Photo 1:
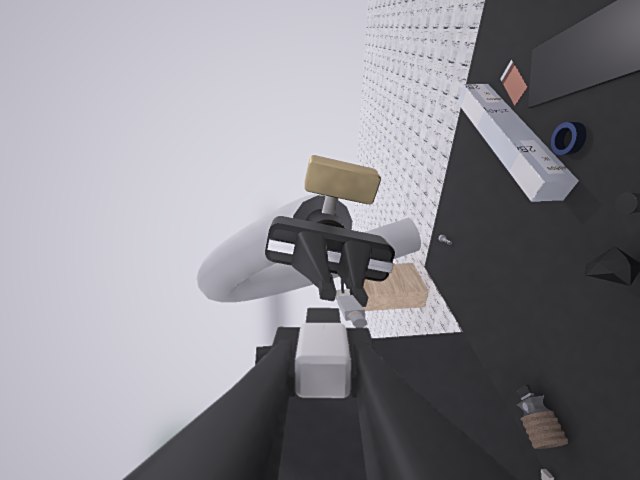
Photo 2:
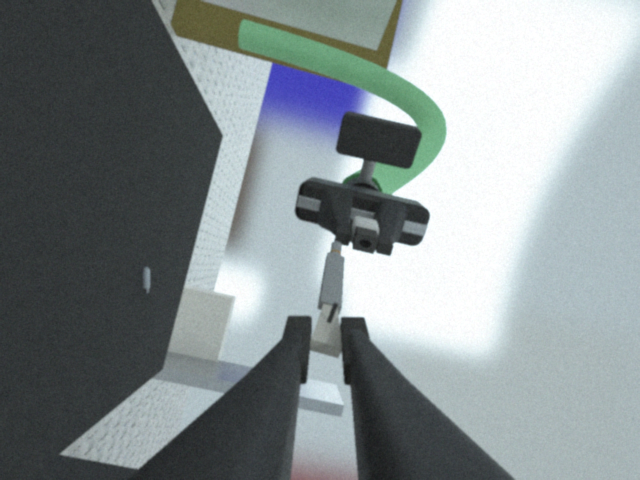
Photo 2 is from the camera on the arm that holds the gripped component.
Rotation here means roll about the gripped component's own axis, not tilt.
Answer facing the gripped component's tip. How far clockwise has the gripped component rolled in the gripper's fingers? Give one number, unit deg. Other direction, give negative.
-15
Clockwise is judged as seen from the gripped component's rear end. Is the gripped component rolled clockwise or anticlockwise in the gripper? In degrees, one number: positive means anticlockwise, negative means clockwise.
-15
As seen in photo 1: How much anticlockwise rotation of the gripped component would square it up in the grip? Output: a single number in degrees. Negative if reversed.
-15
